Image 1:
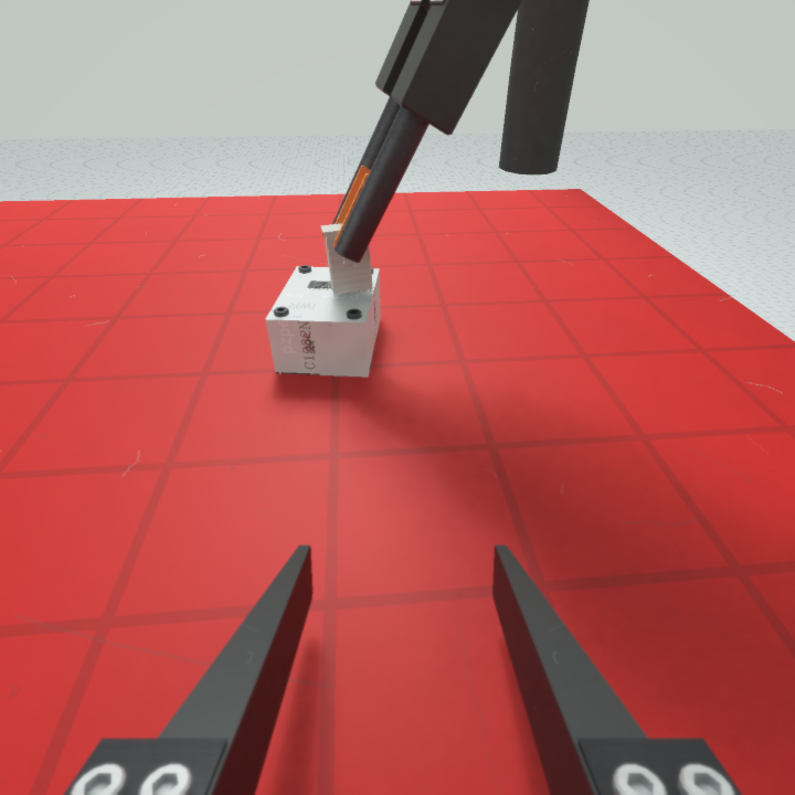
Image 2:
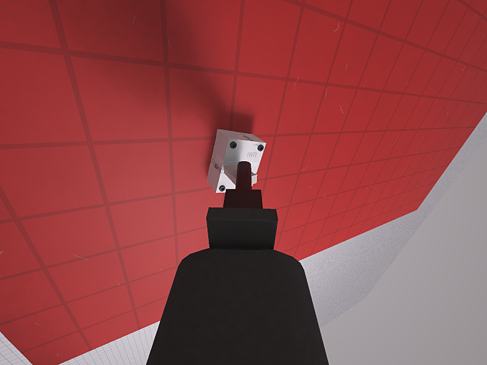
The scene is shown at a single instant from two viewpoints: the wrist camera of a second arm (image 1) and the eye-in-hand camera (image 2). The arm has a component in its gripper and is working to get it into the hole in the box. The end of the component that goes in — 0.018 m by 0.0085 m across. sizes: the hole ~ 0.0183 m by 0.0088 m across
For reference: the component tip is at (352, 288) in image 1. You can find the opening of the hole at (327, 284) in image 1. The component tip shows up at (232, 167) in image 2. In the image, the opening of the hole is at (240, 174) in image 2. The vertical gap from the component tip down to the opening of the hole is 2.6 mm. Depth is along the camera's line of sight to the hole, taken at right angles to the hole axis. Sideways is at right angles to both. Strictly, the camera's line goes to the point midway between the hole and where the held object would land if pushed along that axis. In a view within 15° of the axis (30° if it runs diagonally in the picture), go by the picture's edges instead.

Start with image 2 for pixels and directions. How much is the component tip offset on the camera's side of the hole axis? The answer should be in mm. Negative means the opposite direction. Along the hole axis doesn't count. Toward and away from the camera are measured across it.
16.1
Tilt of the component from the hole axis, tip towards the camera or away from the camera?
towards
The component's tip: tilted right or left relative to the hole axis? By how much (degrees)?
left, 1 deg
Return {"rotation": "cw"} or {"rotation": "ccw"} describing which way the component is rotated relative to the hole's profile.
{"rotation": "ccw"}
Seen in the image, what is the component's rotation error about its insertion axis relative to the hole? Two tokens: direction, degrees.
anticlockwise 18
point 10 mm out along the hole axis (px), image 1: (325, 264)
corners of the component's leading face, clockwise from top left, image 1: (331, 288), (369, 282), (373, 289), (333, 295)
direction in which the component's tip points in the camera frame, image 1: [0.05, 0.80, 0.60]
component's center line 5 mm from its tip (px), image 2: (234, 169)
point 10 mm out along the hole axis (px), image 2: (244, 179)
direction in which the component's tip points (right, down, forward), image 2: [-0.51, -0.51, 0.69]
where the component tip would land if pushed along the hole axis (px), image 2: (231, 166)
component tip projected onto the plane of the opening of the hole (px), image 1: (352, 294)
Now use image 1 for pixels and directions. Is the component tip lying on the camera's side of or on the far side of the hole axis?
camera's side
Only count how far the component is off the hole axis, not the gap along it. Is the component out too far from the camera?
No
